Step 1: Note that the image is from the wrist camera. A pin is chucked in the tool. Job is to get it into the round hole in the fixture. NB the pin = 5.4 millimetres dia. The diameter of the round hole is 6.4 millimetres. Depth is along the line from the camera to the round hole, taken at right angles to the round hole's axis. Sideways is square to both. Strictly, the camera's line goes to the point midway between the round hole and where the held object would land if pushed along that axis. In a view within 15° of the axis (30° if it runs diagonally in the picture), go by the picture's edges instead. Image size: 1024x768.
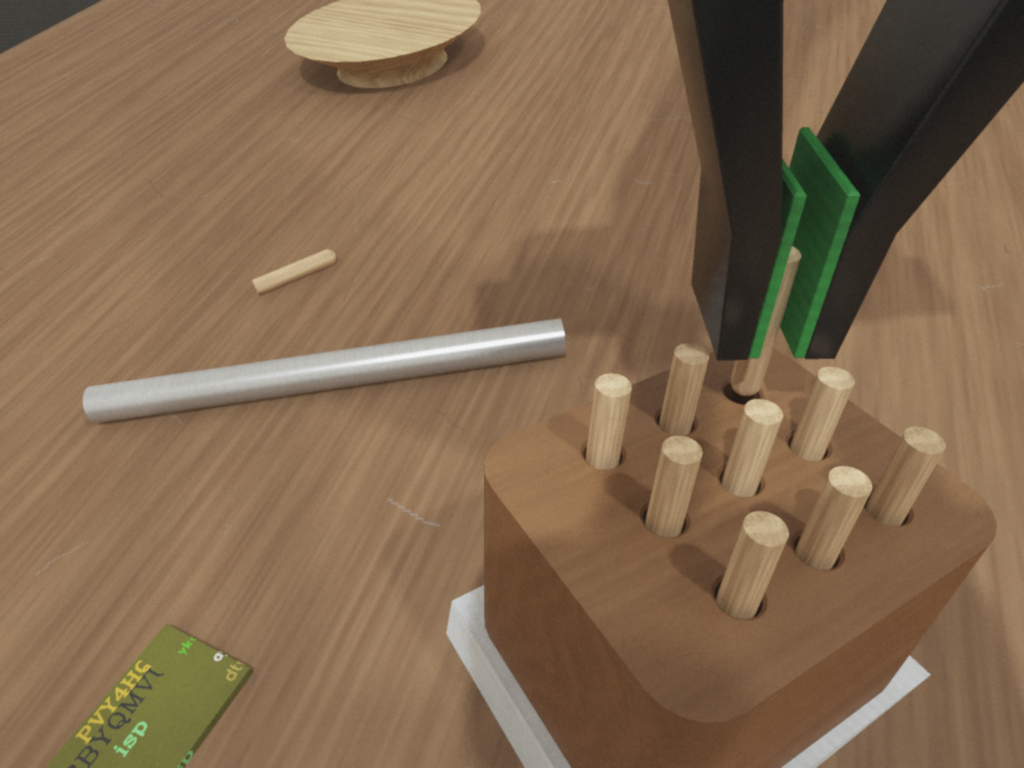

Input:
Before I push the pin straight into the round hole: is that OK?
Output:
No. Tilt the pin's rear end 2.3° to the far side, pivoting on its leading end. Then guide it straight in.

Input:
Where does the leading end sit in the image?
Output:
(743, 391)

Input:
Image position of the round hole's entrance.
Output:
(742, 391)

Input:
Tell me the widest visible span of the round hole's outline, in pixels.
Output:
37

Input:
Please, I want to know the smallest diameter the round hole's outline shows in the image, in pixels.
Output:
22

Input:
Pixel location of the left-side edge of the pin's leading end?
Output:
(736, 389)

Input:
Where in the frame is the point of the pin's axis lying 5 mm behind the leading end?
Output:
(749, 370)

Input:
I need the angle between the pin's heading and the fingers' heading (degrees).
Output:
0.0

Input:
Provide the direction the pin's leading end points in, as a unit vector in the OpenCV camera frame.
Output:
[0.00, 0.74, 0.67]

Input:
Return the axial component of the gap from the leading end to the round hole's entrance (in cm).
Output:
0.0

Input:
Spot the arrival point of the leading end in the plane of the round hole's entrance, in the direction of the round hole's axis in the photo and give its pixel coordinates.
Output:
(743, 392)
